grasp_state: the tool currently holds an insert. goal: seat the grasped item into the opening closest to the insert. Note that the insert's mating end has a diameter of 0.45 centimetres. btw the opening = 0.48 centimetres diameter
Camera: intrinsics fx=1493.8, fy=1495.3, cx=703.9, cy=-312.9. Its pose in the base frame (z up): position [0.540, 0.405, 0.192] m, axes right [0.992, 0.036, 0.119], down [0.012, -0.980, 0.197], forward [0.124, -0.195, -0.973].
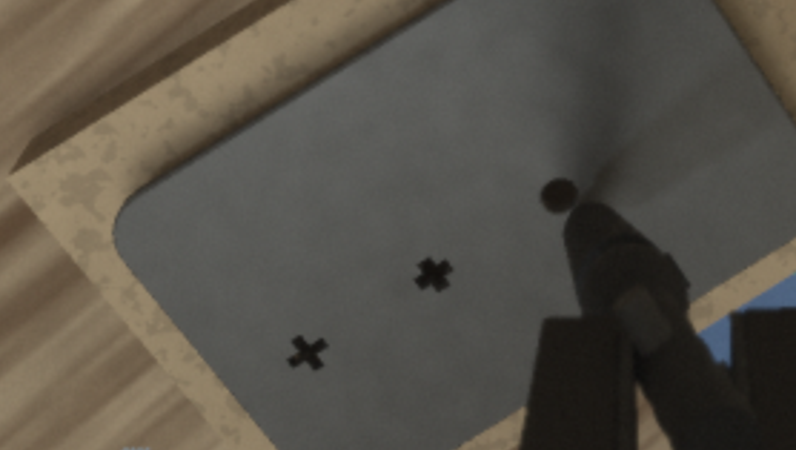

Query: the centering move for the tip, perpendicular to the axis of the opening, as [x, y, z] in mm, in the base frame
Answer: [-3.2, 1.6, 0.0]
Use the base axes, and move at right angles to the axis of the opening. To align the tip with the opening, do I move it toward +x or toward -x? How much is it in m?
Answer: 0.003 m -x
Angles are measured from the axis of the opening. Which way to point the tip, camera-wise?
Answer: Toward the camera.
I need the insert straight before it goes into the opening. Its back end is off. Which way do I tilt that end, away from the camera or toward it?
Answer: Away from the camera.
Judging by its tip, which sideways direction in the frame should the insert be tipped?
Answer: Right
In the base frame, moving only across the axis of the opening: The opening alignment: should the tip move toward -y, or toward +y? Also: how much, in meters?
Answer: 0.002 m +y
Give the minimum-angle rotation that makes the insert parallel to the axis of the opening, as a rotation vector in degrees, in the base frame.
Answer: [19, -5, 0]
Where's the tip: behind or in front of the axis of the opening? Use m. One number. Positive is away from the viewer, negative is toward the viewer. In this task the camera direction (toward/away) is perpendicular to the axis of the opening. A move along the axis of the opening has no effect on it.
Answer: +0.002
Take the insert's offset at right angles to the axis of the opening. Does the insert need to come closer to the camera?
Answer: Yes.
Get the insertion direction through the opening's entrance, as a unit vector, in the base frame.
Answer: [0.00, 0.00, -1.00]
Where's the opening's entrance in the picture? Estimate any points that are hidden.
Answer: (560, 196)
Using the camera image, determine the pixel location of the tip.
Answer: (585, 220)
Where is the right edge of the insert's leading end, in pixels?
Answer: (603, 218)
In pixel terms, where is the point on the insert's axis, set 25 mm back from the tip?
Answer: (614, 268)
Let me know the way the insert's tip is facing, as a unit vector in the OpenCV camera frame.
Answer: [-0.20, 0.13, 0.97]
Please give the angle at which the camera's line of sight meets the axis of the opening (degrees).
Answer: 30.1
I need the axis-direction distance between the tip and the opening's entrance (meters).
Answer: 0.003
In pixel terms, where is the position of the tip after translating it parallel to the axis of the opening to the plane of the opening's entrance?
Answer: (584, 207)
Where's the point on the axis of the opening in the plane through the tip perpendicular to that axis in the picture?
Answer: (560, 209)
